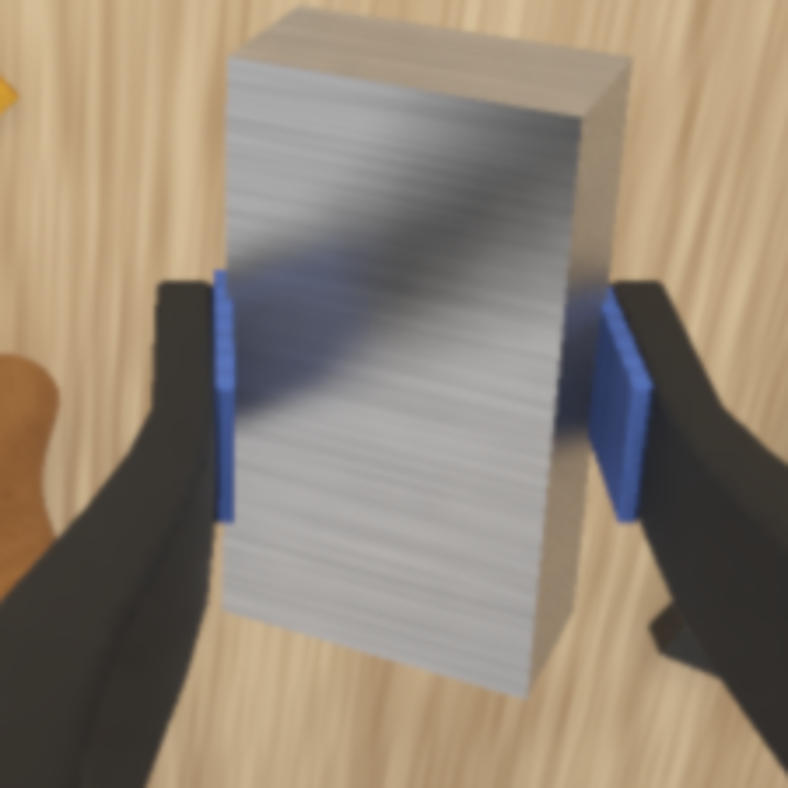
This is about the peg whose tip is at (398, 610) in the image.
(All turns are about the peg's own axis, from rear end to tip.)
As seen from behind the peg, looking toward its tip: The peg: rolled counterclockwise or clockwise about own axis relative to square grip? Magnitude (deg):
26.1° clockwise

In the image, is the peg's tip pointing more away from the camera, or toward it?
Away

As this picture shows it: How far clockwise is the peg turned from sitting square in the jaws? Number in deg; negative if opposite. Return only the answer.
+26.1
